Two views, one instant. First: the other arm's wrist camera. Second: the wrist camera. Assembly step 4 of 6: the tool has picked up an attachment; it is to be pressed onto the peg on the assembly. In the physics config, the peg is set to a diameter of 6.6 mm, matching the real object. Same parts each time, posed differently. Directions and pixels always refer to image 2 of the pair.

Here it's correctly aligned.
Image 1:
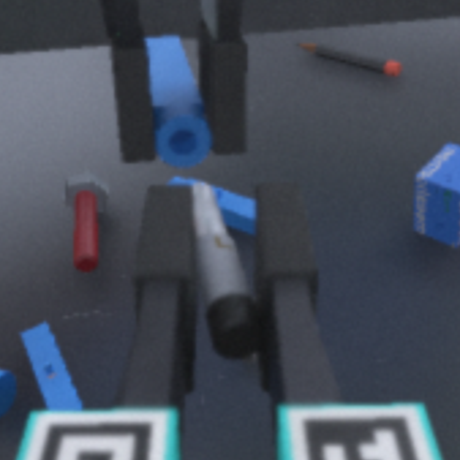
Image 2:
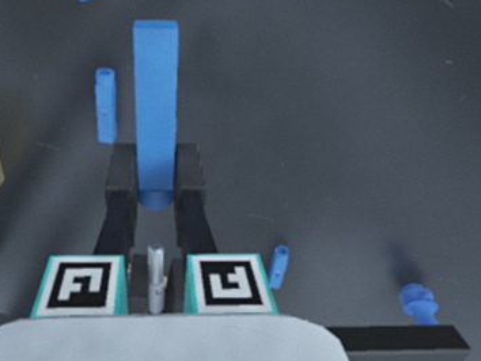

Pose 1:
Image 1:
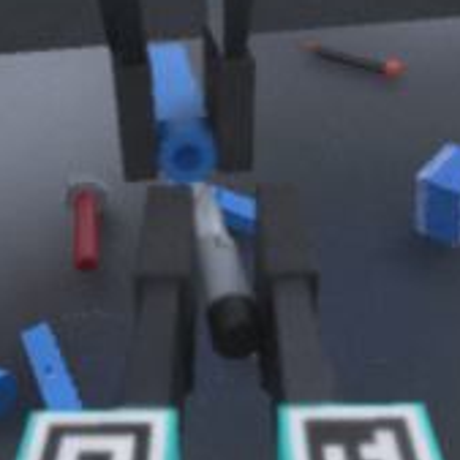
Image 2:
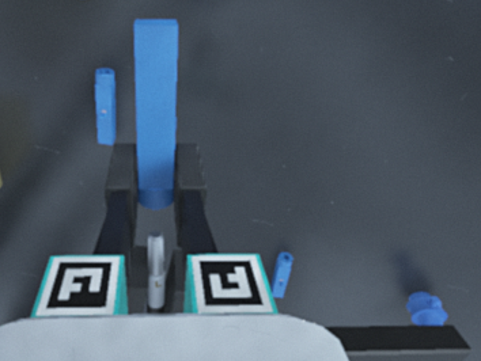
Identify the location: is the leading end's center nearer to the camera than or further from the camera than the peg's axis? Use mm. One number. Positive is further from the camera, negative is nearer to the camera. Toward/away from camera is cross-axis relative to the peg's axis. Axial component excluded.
0.1
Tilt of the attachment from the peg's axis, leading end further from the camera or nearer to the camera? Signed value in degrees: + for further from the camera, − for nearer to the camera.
0
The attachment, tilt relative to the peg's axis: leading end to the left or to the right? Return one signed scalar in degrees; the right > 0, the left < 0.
0
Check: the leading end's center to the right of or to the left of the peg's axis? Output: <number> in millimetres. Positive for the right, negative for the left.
0.0
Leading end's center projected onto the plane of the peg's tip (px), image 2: (155, 233)
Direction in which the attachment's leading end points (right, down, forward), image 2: [-0.02, 0.87, 0.49]
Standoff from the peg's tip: 17.8 mm

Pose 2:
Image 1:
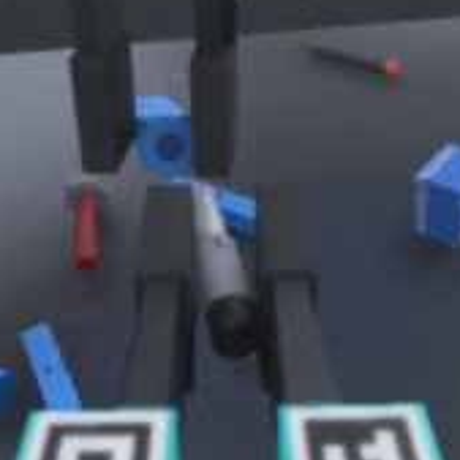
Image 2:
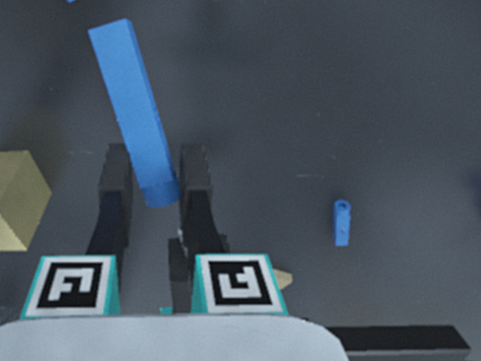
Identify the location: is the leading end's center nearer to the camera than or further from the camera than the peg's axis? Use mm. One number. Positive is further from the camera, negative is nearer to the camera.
-1.8
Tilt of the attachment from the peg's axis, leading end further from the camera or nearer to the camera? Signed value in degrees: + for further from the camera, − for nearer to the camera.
-17
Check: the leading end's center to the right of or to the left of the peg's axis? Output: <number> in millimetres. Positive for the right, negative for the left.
-4.3
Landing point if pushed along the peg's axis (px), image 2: (176, 233)
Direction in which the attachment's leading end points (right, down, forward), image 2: [0.27, 0.92, 0.28]
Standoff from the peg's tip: 19.3 mm

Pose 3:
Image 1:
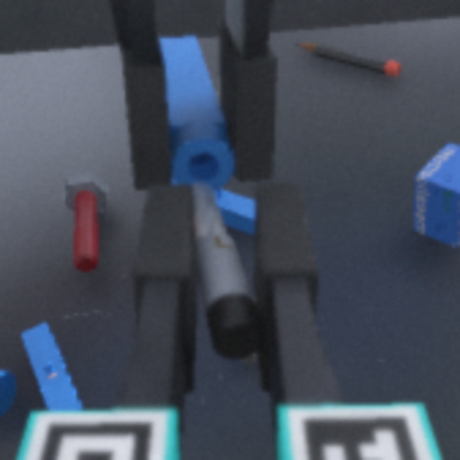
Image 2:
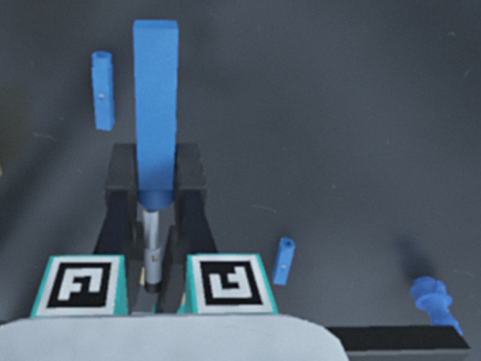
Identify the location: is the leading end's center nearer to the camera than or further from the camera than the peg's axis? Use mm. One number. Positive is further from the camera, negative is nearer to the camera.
-3.3
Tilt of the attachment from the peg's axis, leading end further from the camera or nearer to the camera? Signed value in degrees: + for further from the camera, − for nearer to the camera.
2
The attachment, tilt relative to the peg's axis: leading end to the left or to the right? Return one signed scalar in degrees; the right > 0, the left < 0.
-1
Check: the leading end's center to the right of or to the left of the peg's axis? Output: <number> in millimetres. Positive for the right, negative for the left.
2.0
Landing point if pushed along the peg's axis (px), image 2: (156, 211)
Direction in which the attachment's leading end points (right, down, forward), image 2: [-0.02, 0.85, 0.53]
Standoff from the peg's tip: 6.1 mm
